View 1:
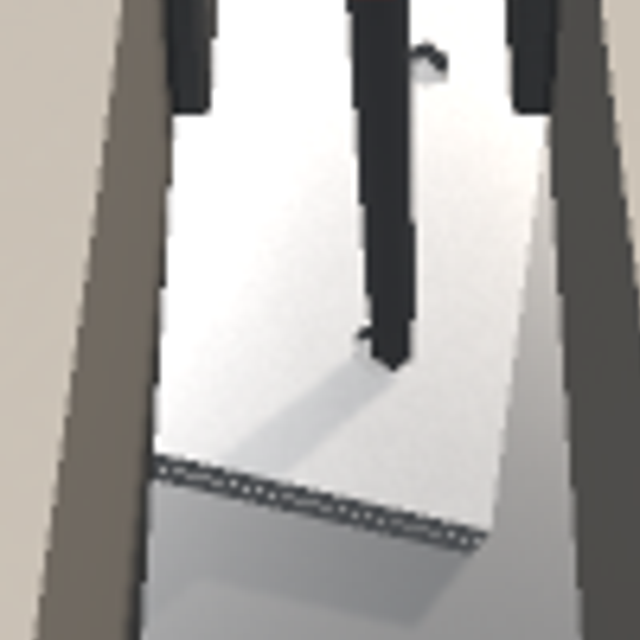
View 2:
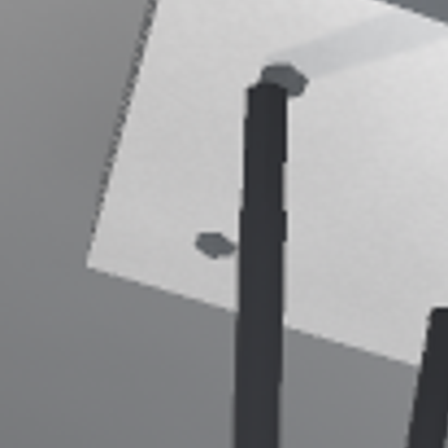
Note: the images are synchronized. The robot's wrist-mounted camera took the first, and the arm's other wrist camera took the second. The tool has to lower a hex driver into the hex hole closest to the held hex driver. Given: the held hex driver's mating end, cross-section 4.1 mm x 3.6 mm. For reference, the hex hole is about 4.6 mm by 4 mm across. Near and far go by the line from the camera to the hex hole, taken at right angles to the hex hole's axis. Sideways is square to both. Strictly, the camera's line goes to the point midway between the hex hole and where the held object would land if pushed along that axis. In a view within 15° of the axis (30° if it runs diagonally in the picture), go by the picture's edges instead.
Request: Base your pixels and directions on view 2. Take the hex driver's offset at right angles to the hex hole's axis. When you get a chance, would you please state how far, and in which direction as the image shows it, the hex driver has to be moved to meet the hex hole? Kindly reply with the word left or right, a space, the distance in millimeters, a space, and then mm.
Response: right 1.2 mm
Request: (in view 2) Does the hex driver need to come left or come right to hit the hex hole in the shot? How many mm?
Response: Right, 1.2 mm
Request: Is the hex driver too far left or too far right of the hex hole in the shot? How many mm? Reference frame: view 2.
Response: Left, 1.2 mm
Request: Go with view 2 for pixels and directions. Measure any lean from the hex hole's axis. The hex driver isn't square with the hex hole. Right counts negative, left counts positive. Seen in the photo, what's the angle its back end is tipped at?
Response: -9°
